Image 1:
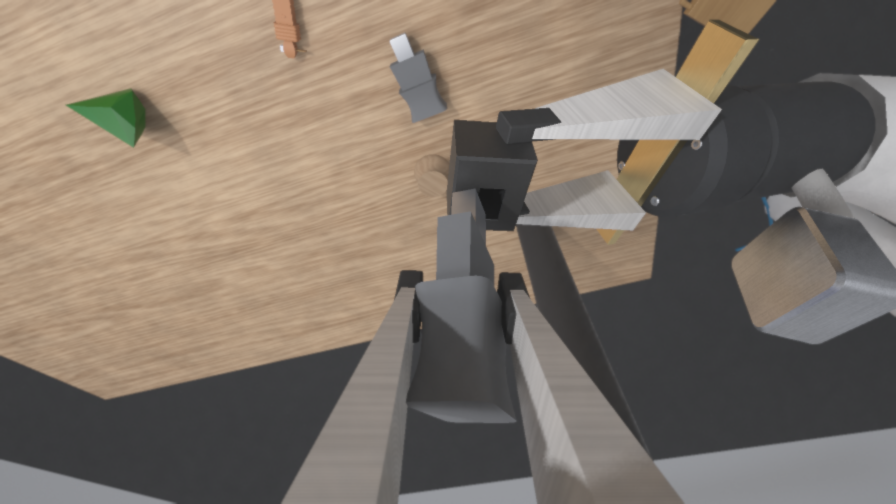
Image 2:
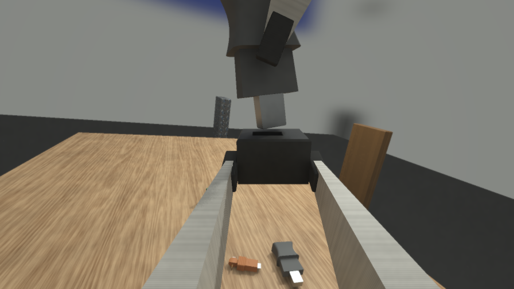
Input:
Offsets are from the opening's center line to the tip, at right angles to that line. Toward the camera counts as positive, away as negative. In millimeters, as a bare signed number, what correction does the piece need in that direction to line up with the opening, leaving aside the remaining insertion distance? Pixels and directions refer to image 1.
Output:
-4.9

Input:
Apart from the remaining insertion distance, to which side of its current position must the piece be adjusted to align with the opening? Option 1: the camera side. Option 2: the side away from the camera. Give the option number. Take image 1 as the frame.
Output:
2

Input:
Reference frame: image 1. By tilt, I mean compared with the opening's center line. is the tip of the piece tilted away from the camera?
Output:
no

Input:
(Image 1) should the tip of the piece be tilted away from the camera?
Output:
yes

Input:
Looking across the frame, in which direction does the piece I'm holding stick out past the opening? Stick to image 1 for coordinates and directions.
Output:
To the left.

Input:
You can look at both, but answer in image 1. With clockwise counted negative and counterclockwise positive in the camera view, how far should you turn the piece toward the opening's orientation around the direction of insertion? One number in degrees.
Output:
-23°

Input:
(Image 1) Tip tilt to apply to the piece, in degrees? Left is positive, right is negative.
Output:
+5°

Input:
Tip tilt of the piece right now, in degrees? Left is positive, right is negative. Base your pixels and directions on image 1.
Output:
-5°

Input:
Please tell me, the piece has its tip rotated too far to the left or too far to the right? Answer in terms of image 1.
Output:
Too far to the right.

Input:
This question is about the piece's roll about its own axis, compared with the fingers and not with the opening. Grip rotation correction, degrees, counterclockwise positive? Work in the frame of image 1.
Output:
-20°
